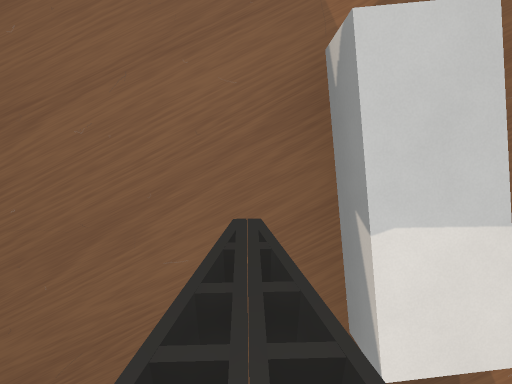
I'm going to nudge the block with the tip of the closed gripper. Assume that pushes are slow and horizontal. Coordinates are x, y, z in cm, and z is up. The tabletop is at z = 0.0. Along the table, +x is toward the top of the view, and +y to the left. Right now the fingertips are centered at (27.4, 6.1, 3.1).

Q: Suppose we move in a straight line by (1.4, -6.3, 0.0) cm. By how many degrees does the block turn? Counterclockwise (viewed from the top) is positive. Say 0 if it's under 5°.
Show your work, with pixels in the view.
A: The push goes from (247, 238) to (427, 195).
In the view, it goes mostly right.
The center of mass is at (412, 192). Projected to the push's height, it's at (432, 194).
The push's line passes through the center of mass.
Pushing right, through the center of mass, slides it with almost no turn.
Answer: 0

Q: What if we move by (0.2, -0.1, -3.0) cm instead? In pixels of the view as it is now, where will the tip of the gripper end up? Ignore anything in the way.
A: (249, 219)

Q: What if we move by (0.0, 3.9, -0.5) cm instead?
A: (137, 236)

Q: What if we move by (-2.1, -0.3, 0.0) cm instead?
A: (256, 297)

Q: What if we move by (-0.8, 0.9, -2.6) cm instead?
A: (224, 243)
